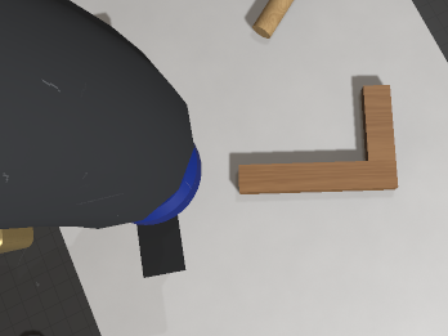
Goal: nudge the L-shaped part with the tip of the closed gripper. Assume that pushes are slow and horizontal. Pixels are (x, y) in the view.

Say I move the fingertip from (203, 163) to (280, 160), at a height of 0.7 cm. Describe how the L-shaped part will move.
It slides along with almost no turn.
